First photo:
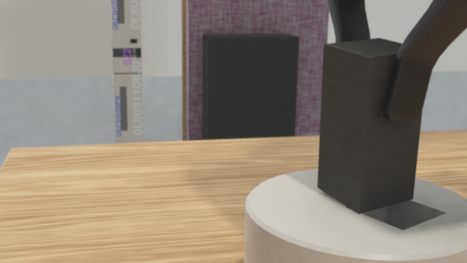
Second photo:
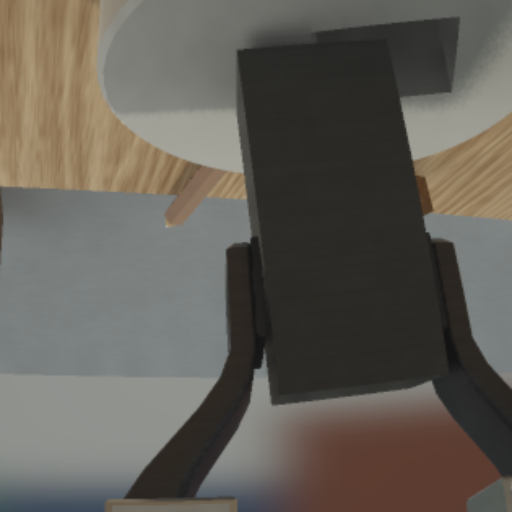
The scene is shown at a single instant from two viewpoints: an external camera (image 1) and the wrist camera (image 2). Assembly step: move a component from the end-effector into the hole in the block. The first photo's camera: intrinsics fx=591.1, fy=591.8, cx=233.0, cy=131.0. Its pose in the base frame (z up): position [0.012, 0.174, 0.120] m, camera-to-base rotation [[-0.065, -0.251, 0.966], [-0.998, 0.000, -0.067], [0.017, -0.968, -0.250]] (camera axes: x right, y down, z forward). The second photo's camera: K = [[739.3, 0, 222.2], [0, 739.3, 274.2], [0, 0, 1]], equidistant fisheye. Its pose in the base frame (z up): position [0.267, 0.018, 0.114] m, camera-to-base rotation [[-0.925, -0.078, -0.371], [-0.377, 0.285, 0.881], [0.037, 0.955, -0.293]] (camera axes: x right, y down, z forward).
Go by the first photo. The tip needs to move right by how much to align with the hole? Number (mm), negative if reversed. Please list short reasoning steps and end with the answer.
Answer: Tip at (364, 193), hole at (395, 209)
Gap along the axis ≈ 1.6 mm
Pushed straight in, it lands at (363, 197)
Its miss has a component of 32.5 px left
Scale that way ≈ 2.92 px/mm
Offset = 32.5 / 2.92 = 11.1 mm
Answer: 11.1
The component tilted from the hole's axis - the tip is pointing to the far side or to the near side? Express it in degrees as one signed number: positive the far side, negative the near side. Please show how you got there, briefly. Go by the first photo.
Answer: If it were straight, the component would be seen about 70° from end-on
It's seen about 65° from end-on
Its rear end leans 70 - 65 = 5° to the near side, so its tip points to the far side
Answer: 5
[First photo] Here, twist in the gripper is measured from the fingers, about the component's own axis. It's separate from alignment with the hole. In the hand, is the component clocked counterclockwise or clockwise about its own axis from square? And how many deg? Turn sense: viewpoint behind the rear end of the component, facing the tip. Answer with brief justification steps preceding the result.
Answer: Across its tip, its midline runs from (336, 200) to (389, 186)
Square in the fingers, that would run from (336, 199) to (390, 187)
So it's rolled about 2° counterclockwise
Answer: 2° counterclockwise
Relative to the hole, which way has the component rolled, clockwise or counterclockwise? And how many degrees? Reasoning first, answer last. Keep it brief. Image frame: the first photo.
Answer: Across its tip, its midline runs from (336, 200) to (389, 186)
Matched to the hole, that would run from (341, 202) to (385, 184)
So it's rolled about 11° clockwise
Answer: 11° clockwise
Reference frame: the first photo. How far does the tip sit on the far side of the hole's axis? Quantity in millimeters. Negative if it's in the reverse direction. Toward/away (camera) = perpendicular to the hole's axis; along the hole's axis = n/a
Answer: 9.1
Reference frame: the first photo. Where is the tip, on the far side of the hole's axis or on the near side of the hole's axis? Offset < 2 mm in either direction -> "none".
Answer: far side
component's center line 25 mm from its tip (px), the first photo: (368, 128)
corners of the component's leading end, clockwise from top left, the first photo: (317, 187), (368, 175), (413, 199), (358, 214)
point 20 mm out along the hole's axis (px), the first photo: (400, 154)
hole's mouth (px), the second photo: (387, 64)
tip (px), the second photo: (306, 79)
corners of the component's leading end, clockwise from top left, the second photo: (236, 49), (386, 38), (363, 105), (236, 116)
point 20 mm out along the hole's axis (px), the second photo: (403, 167)
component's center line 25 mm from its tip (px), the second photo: (328, 215)
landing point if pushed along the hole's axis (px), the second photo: (305, 71)
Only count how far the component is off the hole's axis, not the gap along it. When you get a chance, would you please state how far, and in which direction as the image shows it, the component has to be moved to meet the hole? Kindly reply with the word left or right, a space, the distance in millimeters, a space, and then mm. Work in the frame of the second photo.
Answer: right 14.4 mm
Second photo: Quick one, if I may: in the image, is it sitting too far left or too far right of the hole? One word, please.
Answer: left
